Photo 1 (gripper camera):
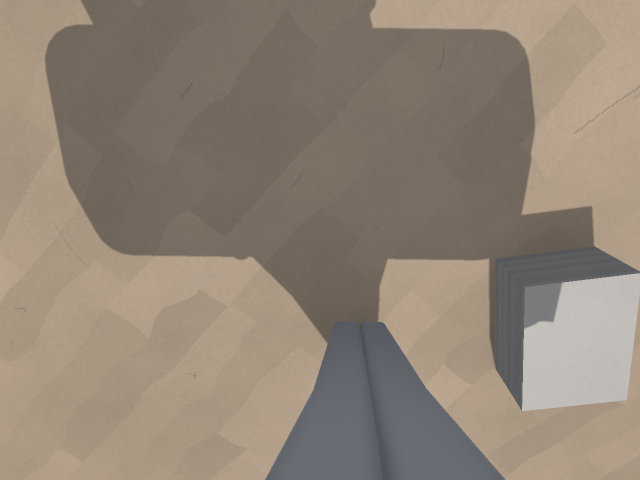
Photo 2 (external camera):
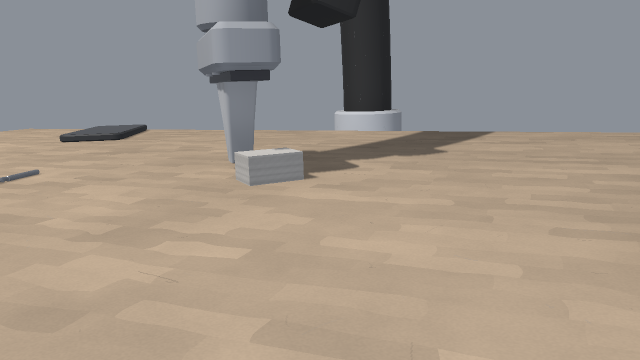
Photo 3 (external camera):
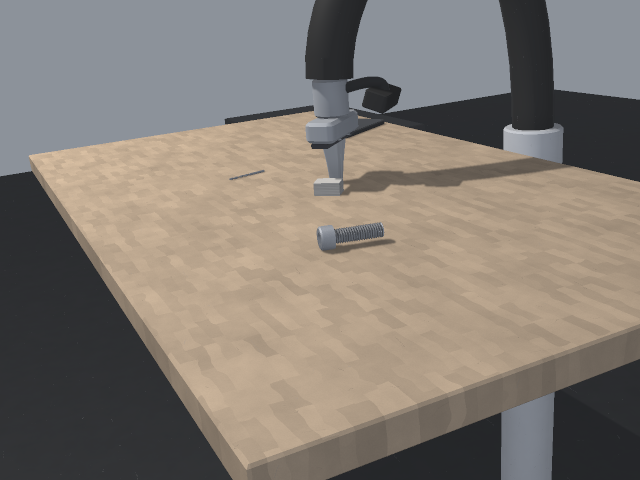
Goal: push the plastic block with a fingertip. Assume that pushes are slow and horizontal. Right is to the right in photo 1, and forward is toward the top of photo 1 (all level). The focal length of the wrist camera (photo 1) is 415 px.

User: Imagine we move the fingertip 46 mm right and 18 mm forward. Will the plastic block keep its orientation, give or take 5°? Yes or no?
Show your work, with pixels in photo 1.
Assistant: The push goes from (358, 344) to (547, 282).
In photo 1, it goes mostly right.
The center of mass is at (558, 327). Projected to the push's height, it's at (551, 319).
The push's line passes above the center of mass.
Pushing right, above the center of mass, turns it clockwise.
Answer: No
